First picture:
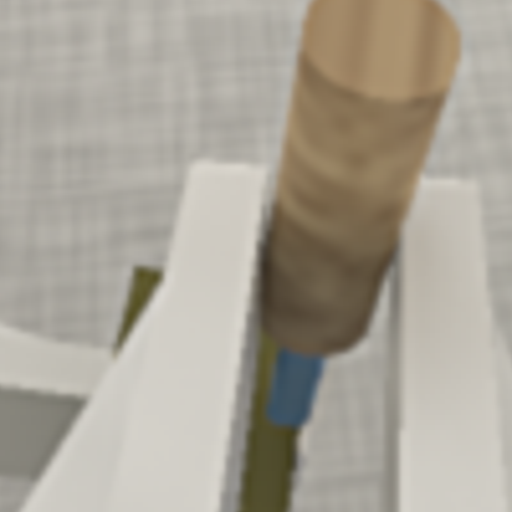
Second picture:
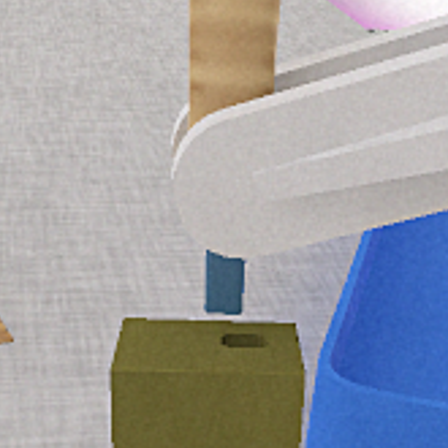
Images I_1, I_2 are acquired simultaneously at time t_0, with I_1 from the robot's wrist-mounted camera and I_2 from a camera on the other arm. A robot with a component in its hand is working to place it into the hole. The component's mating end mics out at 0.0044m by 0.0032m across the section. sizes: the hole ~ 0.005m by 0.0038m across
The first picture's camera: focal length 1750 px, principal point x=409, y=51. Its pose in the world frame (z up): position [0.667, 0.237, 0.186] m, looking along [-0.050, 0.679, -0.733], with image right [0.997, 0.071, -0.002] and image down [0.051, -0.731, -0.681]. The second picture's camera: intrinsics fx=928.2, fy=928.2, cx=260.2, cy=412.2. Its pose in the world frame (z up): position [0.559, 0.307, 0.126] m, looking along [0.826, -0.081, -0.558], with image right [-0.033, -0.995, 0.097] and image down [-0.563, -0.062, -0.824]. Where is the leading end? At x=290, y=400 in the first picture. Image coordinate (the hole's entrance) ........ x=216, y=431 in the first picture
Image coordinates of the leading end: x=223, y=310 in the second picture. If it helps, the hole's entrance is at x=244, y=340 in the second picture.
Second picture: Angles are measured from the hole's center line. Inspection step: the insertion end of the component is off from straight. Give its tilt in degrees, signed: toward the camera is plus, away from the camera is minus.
3°
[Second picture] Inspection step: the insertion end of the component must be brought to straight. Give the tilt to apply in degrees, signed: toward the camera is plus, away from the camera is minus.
-3°
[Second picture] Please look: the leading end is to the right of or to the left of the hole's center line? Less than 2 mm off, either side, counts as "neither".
Left
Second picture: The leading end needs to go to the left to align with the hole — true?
No
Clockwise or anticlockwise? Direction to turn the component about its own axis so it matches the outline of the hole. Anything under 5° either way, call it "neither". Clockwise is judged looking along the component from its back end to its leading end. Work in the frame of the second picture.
neither
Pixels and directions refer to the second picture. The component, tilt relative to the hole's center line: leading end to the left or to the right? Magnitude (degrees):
0°
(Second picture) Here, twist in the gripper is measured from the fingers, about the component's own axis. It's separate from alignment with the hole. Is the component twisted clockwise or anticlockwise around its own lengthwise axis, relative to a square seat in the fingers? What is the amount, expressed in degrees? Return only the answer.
3° clockwise
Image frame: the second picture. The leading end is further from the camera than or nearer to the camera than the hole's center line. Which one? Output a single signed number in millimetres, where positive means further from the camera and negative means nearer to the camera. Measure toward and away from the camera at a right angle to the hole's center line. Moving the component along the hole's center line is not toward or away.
5
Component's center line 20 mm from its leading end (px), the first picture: x=333, y=230
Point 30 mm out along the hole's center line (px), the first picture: x=242, y=157
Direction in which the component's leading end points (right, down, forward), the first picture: [-0.19, 0.69, 0.70]
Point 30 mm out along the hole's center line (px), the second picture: x=256, y=51
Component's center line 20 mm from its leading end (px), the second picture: x=230, y=128
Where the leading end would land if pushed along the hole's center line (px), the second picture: x=223, y=323
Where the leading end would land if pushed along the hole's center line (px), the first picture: x=288, y=413
